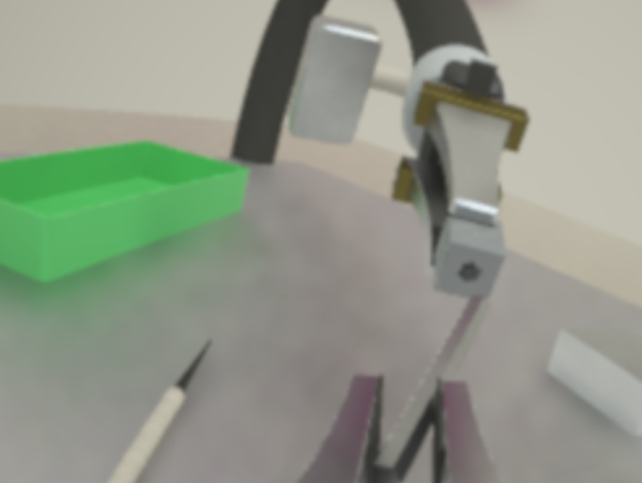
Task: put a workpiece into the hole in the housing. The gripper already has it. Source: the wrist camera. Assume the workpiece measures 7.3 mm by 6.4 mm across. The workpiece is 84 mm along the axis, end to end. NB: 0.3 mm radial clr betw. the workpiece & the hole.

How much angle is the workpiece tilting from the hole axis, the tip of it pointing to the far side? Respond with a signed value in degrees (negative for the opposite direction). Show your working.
Tip at [479, 304]
50 mm back along its center line: [433, 390]
If it were straight, that would be at [487, 426]
The difference has a component of 31.4 px to the near side
At about 3.08 px/mm, that's 31.4 / 3.08 = 10.2 mm
Its rear end leans asin(10.2 / 50) = 12° that way, so its tip points to the far side
=> +12
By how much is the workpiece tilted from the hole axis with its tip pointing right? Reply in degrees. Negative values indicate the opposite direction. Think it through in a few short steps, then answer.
Tip at [479, 304]
50 mm back along its center line: [433, 390]
If it were straight, that would be at [487, 426]
The difference has a component of 51.5 px left
At about 4.3 px/mm, that's 51.5 / 4.3 = 12.0 mm
Its rear end leans asin(12.0 / 50) = 14° that way, so its tip points right
=> +14
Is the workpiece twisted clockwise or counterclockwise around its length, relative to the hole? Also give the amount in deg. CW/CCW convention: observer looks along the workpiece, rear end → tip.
Unclear from this view: somewhere between 15 degrees clockwise and 18 degrees counterclockwise. I'd look again from closer, or from another side.
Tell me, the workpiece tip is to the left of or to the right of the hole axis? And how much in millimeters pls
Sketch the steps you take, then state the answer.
Tip at [479, 304], hole at [469, 273]
Gap along the axis ≈ 27.7 mm
Pushed straight in, it lands at [475, 256]
Its miss has a component of 7.1 px right
Scale that way ≈ 3.01 px/mm
Offset = 7.1 / 3.01 = 2.4 mm
=> right, 2.4 mm
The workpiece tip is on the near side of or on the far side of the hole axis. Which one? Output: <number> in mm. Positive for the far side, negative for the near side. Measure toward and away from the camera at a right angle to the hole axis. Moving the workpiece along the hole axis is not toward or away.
-6.5
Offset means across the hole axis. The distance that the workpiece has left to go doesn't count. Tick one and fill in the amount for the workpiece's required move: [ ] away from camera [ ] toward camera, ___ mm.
Away from camera, 6.5 mm
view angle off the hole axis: 32 degrees
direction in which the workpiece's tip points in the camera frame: [0.26, -0.35, 0.90]
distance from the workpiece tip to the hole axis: 7.0 mm
